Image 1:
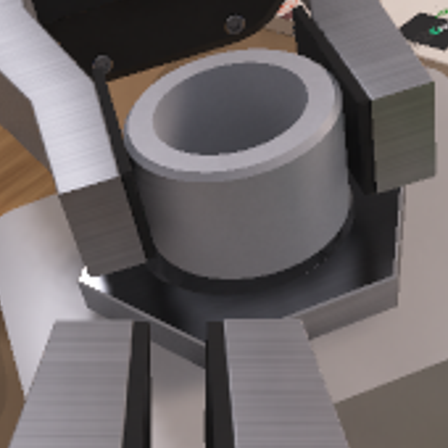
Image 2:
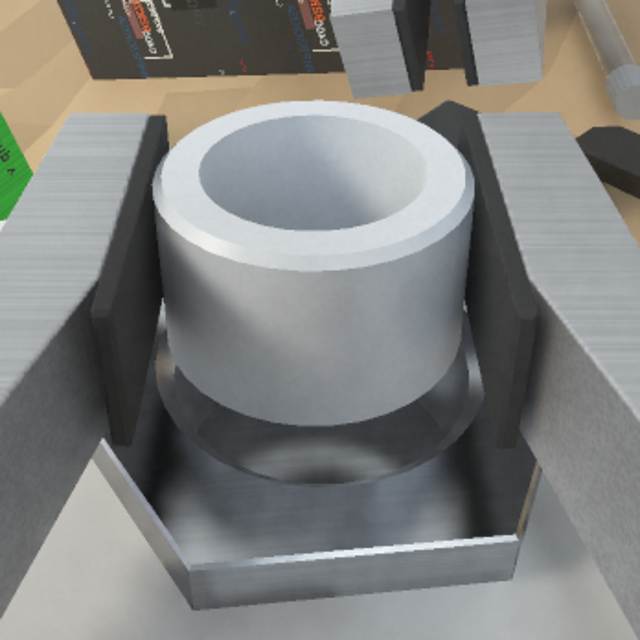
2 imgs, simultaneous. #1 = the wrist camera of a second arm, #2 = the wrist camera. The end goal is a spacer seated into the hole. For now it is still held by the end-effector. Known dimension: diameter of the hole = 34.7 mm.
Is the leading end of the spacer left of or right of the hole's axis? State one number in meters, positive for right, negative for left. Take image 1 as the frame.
0.0012

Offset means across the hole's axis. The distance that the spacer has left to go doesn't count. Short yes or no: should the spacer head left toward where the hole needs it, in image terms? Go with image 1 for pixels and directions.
Yes

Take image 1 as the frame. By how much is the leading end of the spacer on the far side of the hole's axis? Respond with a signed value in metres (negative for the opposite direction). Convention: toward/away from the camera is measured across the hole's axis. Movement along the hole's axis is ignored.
-0.0020

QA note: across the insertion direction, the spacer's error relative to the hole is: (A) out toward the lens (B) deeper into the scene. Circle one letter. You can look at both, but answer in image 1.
A

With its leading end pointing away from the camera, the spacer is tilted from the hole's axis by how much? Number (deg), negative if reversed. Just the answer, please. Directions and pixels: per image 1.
2

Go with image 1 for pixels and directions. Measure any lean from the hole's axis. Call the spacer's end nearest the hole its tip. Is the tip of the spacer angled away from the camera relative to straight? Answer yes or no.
yes

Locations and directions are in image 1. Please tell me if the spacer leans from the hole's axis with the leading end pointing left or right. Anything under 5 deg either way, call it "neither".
neither
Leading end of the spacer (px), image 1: [247, 208]
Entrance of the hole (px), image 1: [242, 218]
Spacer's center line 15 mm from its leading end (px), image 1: [234, 136]
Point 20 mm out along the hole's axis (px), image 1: [223, 120]
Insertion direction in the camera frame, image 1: [0.22, 0.67, 0.71]
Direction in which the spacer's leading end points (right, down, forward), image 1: [0.21, 0.65, 0.73]
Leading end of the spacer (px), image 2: [313, 317]
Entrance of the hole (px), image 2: [321, 351]
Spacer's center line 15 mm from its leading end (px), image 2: [313, 210]
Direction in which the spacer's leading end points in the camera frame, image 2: [0.01, 0.87, 0.49]
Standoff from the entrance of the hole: 0.0034 m
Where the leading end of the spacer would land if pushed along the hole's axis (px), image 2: [313, 339]
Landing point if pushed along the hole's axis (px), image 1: [250, 224]
